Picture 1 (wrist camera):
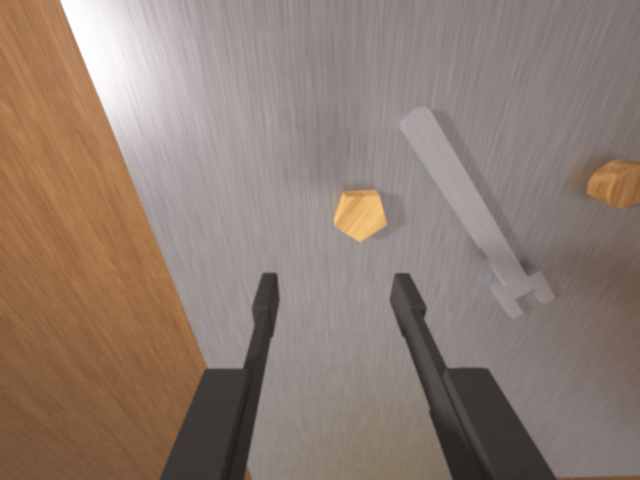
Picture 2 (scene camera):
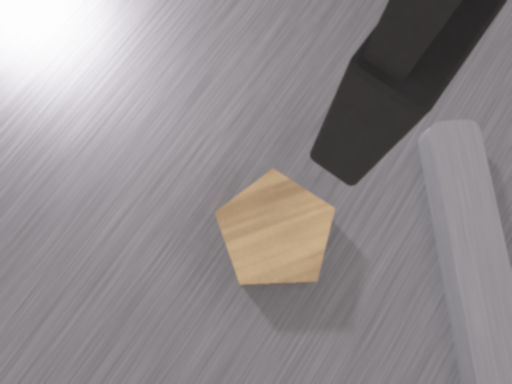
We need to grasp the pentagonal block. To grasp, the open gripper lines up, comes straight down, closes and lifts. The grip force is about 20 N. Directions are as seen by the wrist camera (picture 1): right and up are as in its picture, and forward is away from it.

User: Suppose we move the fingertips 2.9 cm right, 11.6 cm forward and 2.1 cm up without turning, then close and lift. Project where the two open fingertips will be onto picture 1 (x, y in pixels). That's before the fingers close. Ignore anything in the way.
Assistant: (326, 244) and (388, 244)

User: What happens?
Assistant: It slips out as the fingers close.

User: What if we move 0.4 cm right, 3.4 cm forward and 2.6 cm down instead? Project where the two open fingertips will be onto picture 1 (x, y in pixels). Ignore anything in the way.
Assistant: (293, 316) and (384, 316)

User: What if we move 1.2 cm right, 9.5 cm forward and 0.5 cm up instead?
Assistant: (308, 262) and (376, 262)

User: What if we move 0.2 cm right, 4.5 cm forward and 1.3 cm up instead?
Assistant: (290, 257) and (376, 257)

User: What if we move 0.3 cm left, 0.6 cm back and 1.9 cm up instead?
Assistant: (271, 253) and (389, 253)
